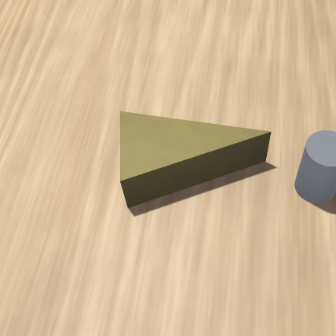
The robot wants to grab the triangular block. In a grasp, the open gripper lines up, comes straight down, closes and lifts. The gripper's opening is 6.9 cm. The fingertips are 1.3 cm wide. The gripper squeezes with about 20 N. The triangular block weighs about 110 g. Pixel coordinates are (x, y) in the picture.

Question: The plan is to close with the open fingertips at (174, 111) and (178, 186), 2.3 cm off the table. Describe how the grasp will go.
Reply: It's held firmly, and lifts cleanly.
